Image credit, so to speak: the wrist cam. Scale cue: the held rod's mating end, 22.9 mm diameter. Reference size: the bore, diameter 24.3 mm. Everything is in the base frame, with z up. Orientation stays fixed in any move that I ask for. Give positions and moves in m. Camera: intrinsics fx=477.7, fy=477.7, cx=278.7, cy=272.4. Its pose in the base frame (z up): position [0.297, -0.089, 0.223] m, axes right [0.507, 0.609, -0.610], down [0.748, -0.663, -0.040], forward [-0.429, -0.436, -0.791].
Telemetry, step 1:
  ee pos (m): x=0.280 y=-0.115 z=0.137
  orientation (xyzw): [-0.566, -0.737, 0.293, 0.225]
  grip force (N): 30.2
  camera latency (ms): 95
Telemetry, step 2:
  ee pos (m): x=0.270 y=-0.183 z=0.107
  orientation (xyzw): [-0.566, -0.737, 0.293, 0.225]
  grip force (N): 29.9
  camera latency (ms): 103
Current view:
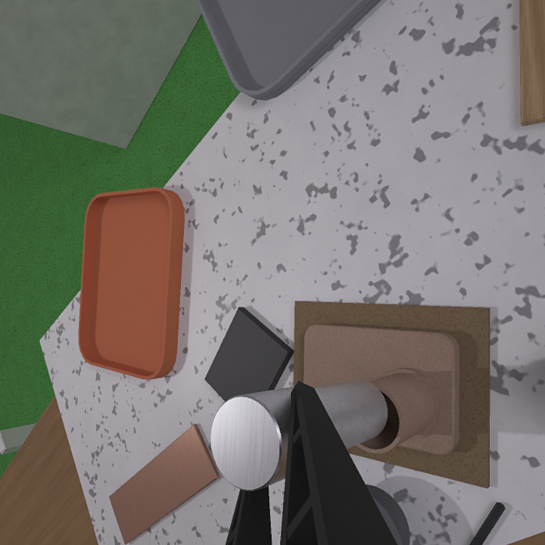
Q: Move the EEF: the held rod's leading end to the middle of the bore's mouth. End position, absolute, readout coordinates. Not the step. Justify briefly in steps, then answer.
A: Now at x=0.270 y=-0.183 z=0.107
Move by x=0.004 y=-0.002 z=-0.004
x: 0.270 + 0.004 = 0.274
y: -0.183 - 0.002 = -0.185
z: 0.107 - 0.004 = 0.103
Answer: x=0.274 y=-0.185 z=0.103
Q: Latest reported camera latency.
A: 103 ms
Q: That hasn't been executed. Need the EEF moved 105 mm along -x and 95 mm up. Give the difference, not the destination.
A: x=-0.105 y=0.000 z=0.095
